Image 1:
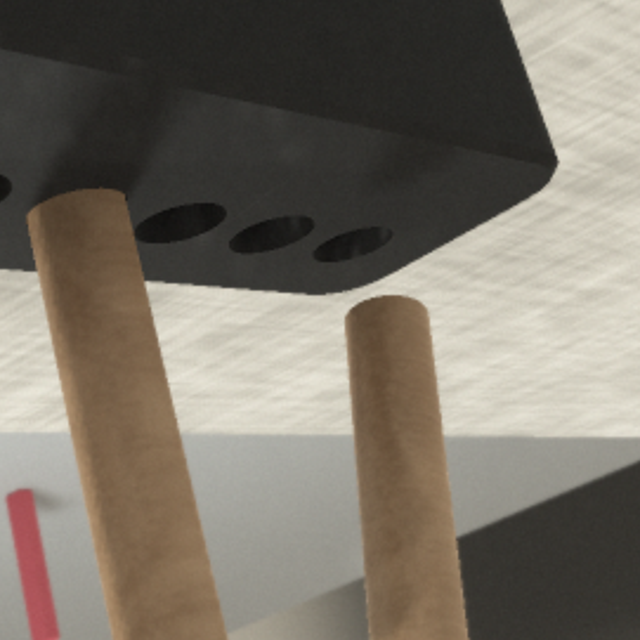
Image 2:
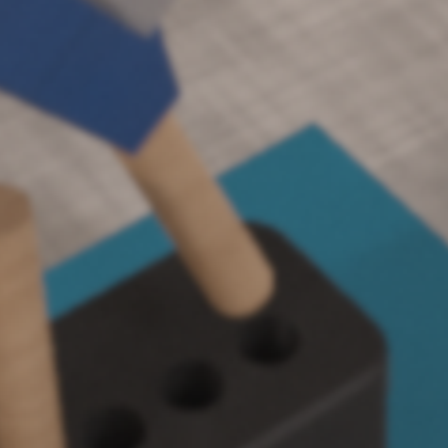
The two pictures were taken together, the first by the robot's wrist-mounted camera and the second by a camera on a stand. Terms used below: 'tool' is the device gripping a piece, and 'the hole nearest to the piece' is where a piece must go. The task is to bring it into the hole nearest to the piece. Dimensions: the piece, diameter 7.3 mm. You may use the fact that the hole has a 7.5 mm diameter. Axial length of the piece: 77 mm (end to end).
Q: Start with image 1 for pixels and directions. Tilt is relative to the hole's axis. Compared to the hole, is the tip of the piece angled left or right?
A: Right.

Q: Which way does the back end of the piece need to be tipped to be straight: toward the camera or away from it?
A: The back end needs to be tipped away from the camera.

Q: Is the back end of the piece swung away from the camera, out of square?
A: No

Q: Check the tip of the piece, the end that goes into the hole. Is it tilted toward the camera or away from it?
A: Away from it

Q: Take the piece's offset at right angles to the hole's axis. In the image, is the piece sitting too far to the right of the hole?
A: Yes

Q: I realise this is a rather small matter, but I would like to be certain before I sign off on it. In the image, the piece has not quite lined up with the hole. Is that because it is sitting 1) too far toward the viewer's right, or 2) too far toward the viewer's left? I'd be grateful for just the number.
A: 1

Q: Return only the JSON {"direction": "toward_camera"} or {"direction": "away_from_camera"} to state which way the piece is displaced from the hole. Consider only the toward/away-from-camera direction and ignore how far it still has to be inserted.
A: {"direction": "toward_camera"}

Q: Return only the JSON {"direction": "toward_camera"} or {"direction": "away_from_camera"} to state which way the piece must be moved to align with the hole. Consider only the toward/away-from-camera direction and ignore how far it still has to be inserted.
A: {"direction": "away_from_camera"}

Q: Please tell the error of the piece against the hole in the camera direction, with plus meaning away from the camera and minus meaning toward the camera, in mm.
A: -2.8 mm
